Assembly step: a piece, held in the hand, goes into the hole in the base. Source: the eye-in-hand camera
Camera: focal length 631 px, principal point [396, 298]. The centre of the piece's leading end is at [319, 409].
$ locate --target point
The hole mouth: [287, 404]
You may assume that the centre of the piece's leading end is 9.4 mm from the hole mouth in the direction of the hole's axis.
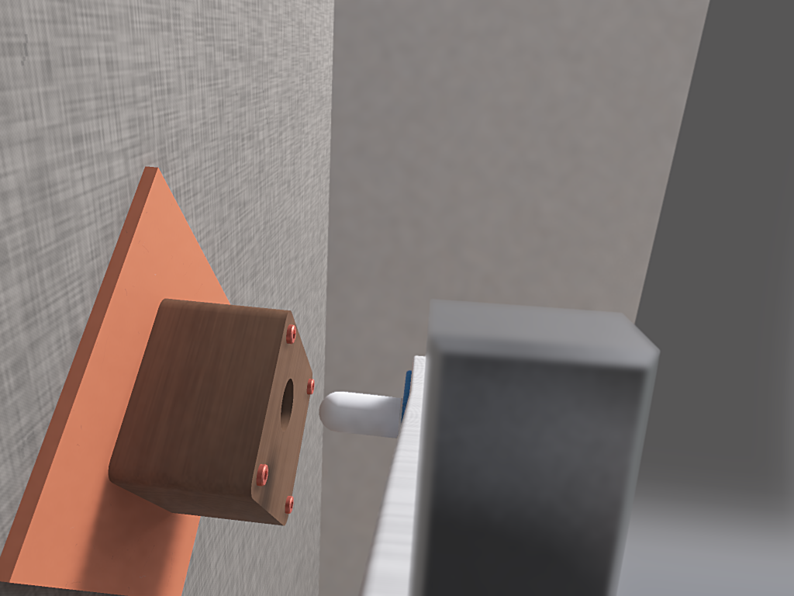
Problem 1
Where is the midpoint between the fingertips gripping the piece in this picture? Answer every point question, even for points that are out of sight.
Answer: [432, 414]

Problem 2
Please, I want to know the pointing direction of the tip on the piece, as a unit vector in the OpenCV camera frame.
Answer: [-0.99, -0.10, 0.01]

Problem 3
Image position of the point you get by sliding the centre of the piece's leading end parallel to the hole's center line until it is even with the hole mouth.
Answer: [282, 405]

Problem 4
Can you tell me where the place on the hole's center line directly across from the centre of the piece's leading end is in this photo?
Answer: [323, 408]

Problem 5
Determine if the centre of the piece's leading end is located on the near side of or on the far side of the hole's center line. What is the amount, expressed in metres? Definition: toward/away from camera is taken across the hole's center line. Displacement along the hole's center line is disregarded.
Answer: 0.006 m to the near side

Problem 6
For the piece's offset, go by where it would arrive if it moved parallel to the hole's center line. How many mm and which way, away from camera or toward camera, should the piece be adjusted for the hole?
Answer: 6 mm away from the camera.

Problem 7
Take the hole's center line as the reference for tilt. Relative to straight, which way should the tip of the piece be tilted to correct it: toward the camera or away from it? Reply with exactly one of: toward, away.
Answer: away
